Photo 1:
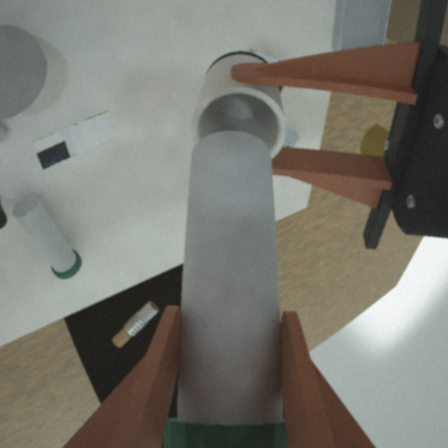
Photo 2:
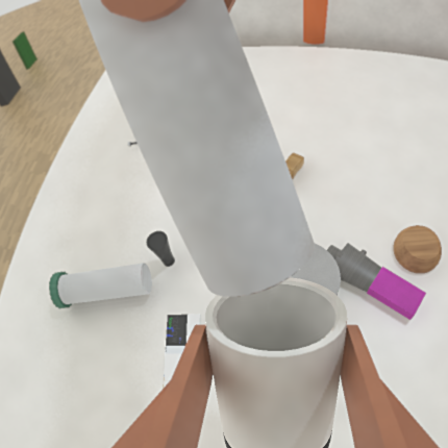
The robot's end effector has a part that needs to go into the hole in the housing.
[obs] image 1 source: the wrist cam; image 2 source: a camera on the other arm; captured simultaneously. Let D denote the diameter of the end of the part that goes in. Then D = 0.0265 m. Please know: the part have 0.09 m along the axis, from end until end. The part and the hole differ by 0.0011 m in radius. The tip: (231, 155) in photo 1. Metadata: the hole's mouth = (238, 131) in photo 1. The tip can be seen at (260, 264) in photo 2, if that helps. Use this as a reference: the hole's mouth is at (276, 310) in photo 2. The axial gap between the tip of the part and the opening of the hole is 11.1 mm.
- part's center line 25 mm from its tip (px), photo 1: (230, 220)
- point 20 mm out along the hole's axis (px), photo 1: (237, 160)
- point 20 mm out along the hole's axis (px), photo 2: (275, 232)
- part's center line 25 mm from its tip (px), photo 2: (217, 164)
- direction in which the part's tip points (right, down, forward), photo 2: [0.34, 0.83, 0.44]
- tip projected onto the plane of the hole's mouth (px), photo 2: (261, 305)
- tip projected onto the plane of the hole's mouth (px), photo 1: (232, 139)
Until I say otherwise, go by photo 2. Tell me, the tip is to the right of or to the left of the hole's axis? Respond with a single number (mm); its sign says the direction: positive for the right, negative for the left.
-3
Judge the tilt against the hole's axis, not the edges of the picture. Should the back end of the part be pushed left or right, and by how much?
Right, 19°
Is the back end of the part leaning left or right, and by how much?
Left, 19°
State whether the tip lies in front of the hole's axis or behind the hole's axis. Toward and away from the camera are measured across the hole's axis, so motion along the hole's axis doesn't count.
behind
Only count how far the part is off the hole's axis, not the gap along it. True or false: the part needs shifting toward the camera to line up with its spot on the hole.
True
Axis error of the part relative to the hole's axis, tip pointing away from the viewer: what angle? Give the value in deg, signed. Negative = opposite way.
+1
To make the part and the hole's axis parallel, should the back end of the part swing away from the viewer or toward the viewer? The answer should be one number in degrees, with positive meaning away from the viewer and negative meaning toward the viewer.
+1
